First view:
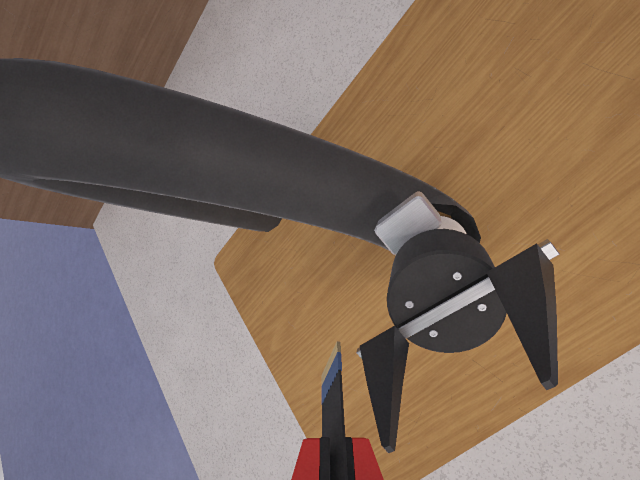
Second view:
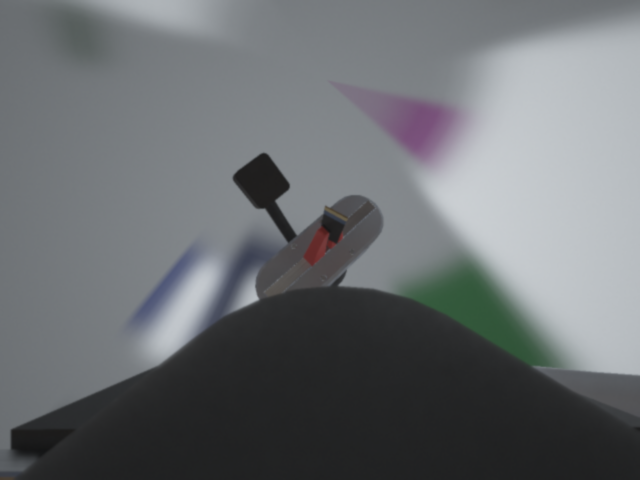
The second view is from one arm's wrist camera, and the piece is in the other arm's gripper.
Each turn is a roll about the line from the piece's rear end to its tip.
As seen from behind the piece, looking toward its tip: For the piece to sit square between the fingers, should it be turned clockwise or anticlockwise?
Anticlockwise

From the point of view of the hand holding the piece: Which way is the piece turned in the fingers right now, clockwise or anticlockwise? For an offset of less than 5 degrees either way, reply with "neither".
Clockwise

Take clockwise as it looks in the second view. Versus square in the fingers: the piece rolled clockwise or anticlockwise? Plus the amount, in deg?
Anticlockwise, 18 degrees
